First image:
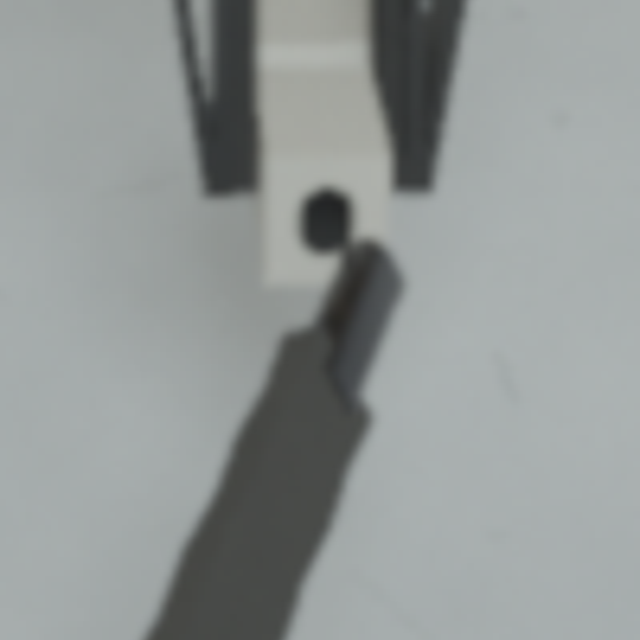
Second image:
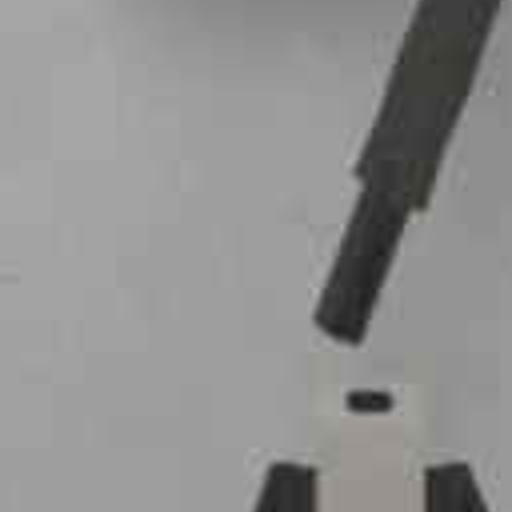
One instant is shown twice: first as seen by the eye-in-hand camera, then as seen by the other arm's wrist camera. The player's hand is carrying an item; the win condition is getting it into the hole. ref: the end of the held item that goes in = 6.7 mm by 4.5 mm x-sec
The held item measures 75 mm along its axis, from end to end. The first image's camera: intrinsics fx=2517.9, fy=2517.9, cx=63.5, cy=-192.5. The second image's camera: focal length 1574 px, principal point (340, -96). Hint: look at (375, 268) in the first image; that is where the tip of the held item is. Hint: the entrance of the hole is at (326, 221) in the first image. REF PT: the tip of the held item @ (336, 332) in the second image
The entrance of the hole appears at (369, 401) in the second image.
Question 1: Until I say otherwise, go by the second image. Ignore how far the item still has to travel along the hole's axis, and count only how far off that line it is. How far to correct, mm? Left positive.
-3.5 mm
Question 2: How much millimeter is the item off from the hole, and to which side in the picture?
3.5 mm to the left
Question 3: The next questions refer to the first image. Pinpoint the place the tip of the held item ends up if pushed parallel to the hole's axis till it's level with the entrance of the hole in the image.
(365, 222)
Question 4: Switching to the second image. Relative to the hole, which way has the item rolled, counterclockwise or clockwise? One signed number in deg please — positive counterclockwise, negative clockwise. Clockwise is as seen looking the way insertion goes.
29.9
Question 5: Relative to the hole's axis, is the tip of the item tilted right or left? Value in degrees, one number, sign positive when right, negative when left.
-20.4
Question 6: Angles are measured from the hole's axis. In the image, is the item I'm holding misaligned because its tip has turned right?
No
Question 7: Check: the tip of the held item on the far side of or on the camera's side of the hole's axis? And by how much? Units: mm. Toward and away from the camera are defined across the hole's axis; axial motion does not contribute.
Far side, 0.1 mm
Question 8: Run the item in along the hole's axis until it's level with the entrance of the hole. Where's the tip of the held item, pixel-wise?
(336, 401)
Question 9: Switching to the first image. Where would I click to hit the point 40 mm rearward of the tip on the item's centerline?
(241, 579)
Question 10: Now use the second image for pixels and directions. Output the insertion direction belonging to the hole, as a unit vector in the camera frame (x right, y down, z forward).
[0.00, 1.00, 0.05]
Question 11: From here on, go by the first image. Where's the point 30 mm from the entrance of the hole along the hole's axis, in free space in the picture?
(364, 428)
